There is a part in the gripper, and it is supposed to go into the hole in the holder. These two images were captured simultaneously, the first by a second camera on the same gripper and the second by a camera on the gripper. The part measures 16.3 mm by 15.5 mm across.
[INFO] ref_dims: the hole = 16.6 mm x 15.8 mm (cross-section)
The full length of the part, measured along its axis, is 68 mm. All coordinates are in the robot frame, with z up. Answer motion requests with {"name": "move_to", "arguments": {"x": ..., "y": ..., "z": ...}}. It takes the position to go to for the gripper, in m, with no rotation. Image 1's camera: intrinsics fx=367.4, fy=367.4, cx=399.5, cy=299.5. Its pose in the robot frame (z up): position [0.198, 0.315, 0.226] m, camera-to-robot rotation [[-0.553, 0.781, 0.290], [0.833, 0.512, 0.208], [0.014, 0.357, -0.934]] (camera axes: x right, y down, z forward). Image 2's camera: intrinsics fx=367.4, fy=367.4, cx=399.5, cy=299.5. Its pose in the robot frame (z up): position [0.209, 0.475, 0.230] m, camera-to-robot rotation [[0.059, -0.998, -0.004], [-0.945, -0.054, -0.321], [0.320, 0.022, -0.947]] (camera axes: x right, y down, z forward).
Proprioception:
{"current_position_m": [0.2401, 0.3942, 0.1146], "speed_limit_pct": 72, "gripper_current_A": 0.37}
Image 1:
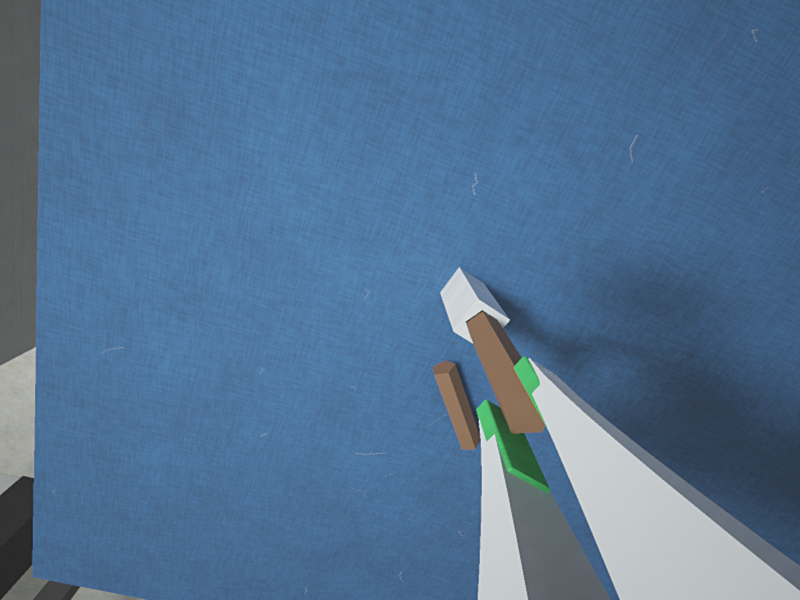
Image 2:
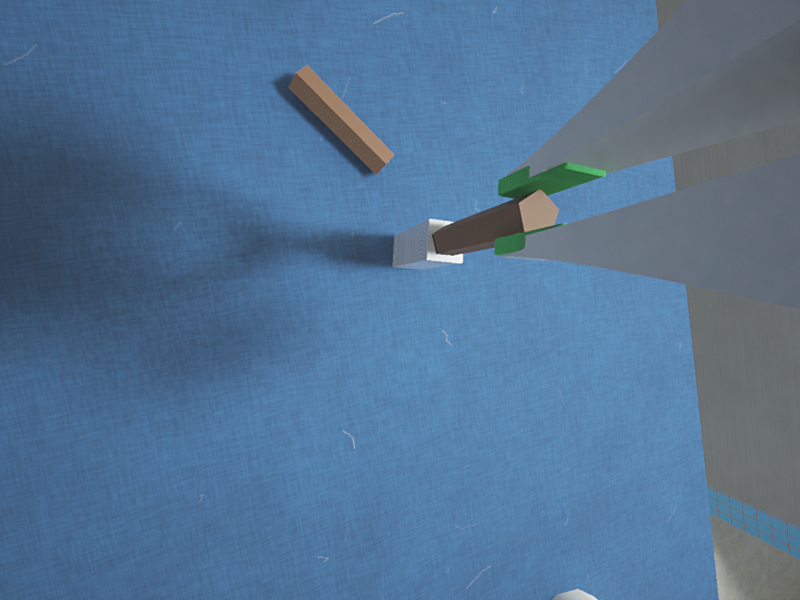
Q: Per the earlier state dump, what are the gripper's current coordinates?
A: [0.2401, 0.3942, 0.1146]
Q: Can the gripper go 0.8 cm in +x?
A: {"name": "move_to", "arguments": {"x": 0.2481, "y": 0.3942, "z": 0.1146}}
